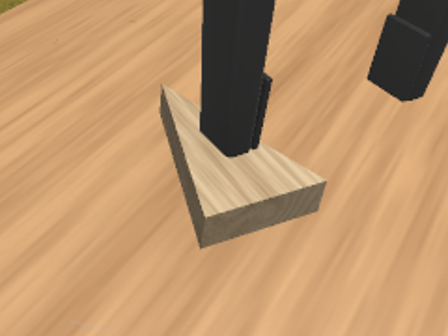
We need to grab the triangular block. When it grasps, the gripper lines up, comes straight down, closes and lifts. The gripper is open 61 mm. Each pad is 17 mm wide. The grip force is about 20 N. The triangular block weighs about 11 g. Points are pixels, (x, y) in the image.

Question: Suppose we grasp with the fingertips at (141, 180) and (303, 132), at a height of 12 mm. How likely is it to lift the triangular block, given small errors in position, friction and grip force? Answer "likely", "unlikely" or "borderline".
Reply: borderline
